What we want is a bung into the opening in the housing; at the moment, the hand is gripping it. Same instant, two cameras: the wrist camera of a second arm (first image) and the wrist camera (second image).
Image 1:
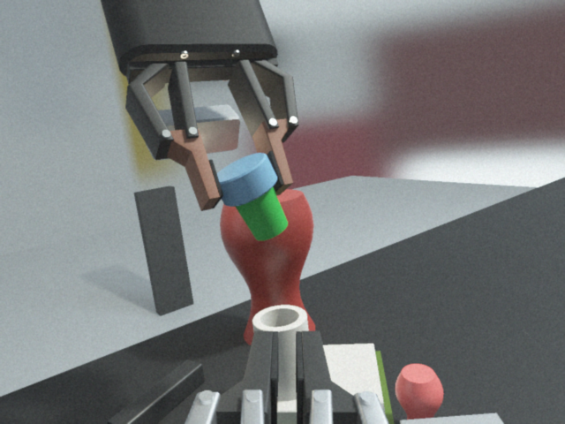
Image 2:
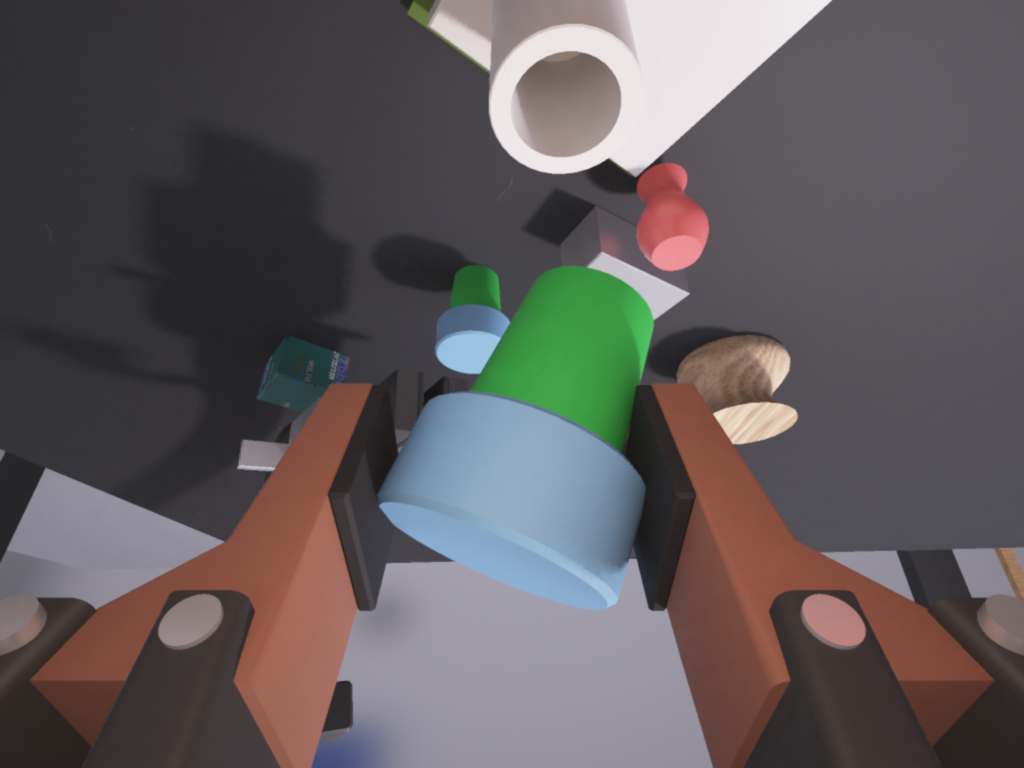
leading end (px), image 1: (271, 229)
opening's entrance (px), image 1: (279, 317)
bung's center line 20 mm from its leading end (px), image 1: (257, 203)
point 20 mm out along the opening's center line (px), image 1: (276, 289)
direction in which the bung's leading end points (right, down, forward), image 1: [0.41, 0.83, 0.39]
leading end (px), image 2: (589, 313)
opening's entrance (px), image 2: (565, 109)
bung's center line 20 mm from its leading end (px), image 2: (552, 405)
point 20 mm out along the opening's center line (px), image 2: (570, 163)
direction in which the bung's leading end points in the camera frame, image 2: [0.37, -0.81, 0.45]
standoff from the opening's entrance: 61 mm
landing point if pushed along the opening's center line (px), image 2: (570, 111)
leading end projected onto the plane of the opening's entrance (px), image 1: (281, 316)
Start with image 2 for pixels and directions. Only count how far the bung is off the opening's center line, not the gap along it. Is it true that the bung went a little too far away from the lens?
Yes
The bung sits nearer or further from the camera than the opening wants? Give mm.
Further, 1 mm.
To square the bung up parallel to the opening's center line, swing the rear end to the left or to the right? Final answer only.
right
